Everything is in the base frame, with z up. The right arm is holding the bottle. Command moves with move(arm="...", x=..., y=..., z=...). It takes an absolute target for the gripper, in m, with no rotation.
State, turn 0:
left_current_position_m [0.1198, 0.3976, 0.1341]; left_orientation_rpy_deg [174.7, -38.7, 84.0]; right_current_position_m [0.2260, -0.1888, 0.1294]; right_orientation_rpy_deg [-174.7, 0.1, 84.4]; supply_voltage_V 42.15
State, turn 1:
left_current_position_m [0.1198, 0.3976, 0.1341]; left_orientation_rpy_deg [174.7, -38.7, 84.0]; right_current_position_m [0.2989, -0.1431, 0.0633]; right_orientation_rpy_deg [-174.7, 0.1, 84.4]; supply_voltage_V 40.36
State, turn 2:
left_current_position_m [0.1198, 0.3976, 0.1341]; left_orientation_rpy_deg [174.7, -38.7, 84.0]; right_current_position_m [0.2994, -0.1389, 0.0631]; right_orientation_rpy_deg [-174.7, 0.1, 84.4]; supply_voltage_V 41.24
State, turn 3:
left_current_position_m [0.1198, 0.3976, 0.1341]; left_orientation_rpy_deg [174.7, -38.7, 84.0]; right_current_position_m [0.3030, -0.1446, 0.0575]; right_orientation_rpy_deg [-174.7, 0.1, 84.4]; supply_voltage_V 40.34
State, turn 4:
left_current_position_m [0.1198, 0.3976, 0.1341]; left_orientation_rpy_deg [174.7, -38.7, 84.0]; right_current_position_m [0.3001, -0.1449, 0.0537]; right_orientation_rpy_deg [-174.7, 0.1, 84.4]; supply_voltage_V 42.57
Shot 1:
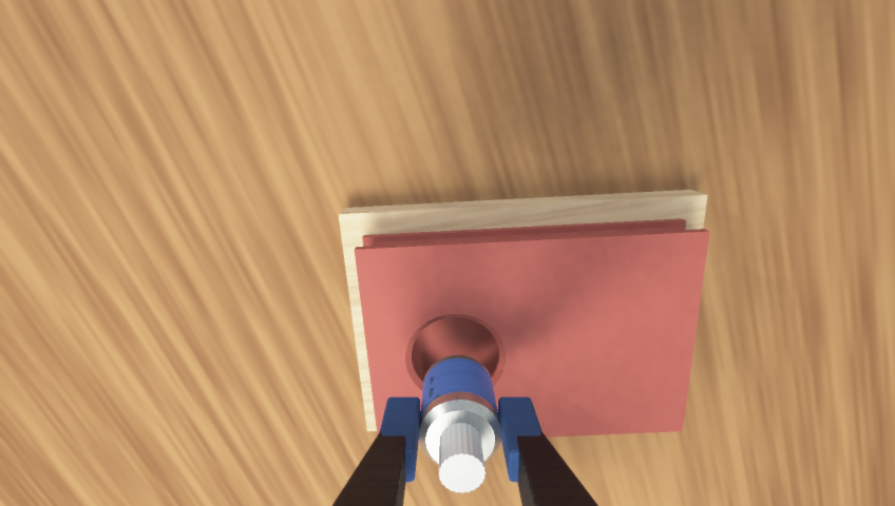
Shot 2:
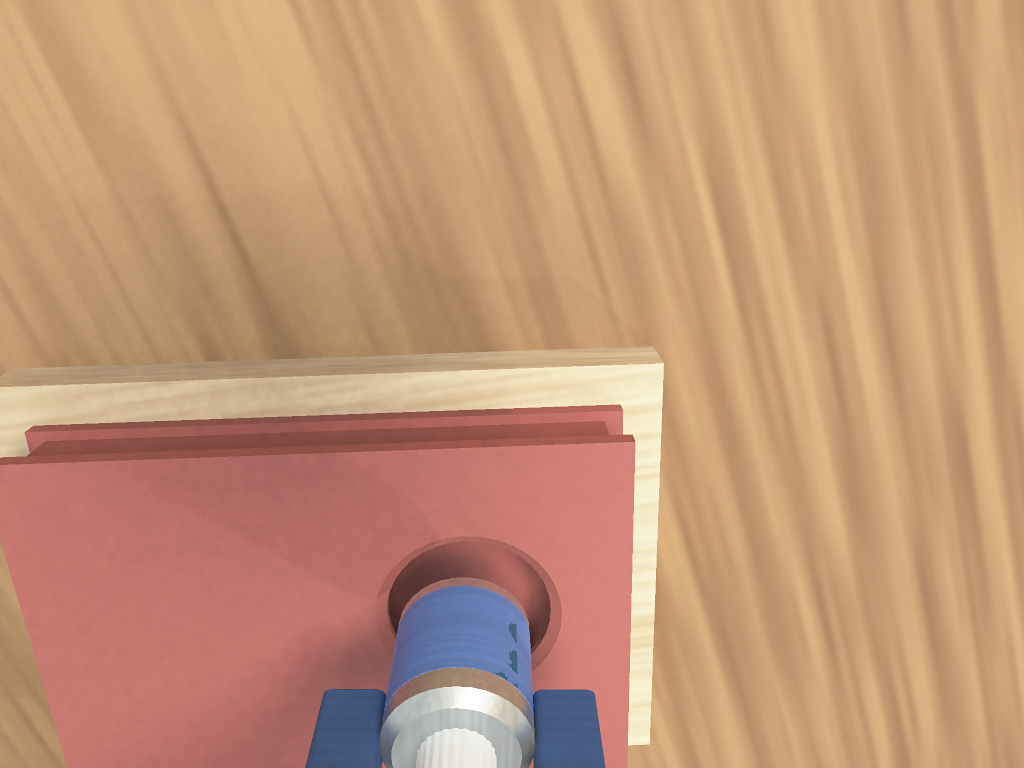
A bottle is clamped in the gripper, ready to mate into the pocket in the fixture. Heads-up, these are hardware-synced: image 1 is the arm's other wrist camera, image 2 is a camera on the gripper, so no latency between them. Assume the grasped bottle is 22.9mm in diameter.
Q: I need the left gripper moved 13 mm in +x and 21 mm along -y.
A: move(arm="left", x=0.1328, y=0.3766, z=0.1341)

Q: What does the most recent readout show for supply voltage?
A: 42.57 V

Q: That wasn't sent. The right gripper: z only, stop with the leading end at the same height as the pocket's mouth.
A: move(arm="right", x=0.3001, y=-0.1449, z=0.0462)
